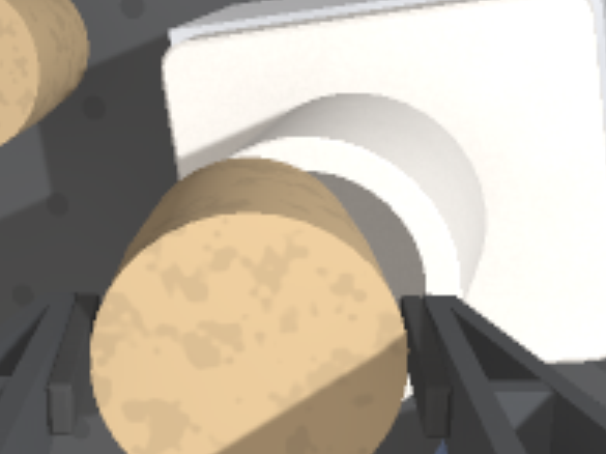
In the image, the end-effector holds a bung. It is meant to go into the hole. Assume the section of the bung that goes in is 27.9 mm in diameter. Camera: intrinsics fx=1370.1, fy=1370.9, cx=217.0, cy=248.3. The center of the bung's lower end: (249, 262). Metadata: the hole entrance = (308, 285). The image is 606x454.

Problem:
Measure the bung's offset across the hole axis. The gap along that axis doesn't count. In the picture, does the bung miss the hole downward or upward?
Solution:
It misses upward in the picture.
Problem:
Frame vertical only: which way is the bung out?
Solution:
Toward the top
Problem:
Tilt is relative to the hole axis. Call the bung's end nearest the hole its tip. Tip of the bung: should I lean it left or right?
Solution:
Right.
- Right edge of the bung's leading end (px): (358, 262)
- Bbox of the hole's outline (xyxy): [195, 170, 426, 395]
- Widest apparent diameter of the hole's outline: 236 px
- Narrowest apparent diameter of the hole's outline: 218 px
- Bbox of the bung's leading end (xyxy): [140, 157, 358, 363]
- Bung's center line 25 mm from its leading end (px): (248, 349)
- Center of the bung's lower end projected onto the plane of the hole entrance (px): (275, 234)
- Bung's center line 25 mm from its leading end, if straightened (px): (183, 335)
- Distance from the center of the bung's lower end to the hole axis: 7 mm
